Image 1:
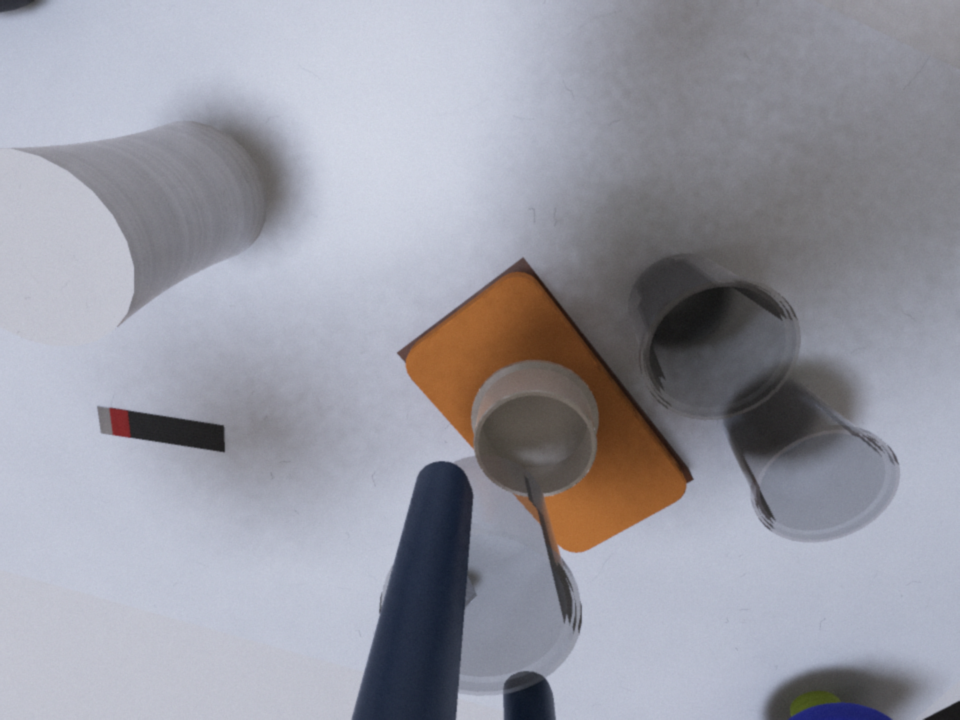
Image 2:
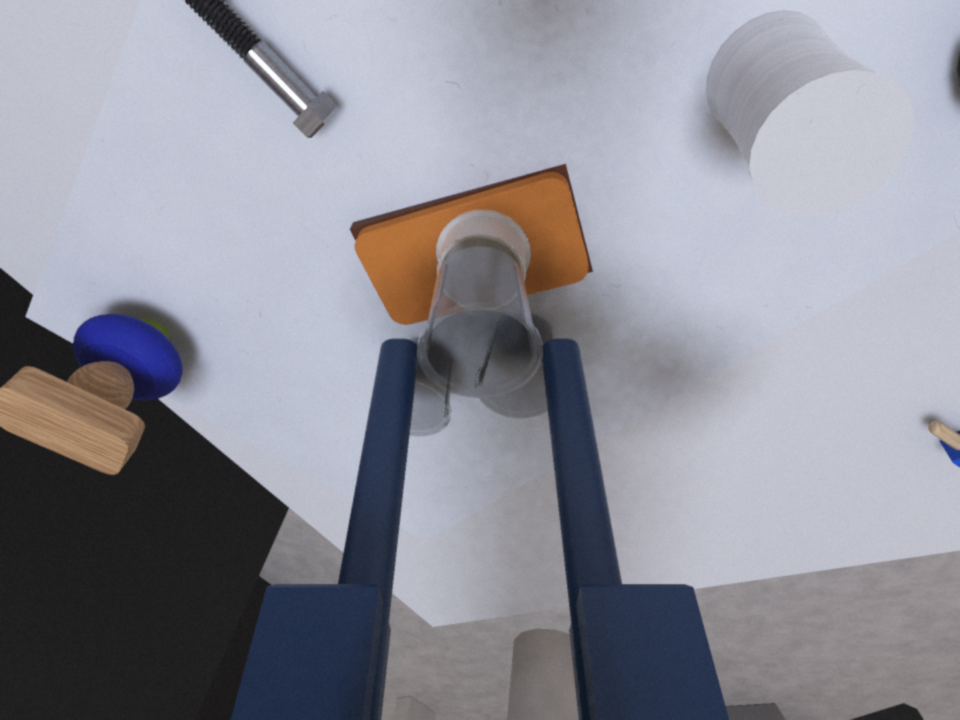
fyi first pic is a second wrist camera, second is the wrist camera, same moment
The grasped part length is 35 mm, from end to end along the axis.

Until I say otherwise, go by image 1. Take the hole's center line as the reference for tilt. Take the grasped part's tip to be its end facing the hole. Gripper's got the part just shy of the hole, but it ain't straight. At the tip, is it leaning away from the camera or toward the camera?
Away
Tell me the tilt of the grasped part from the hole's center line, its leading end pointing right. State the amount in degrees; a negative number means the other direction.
-2.8
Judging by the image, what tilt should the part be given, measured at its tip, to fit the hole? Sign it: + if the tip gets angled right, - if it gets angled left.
2.8°
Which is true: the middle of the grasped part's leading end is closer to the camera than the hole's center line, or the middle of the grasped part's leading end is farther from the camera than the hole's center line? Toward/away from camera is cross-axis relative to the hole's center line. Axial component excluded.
farther
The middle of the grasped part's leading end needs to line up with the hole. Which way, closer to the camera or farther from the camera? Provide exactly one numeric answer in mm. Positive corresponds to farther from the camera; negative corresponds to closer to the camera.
-3.3
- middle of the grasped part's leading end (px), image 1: (484, 510)
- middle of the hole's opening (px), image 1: (534, 446)
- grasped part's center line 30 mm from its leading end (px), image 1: (481, 597)
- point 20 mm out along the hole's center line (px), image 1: (535, 488)
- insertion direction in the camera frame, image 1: [0.08, -0.38, 0.92]
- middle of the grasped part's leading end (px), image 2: (480, 283)
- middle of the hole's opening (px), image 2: (480, 274)
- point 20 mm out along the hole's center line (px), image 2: (477, 304)
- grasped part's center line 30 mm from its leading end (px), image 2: (480, 343)
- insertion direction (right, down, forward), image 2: [0.06, -0.64, 0.77]
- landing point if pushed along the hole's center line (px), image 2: (484, 246)
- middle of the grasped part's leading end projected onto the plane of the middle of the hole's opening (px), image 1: (491, 454)
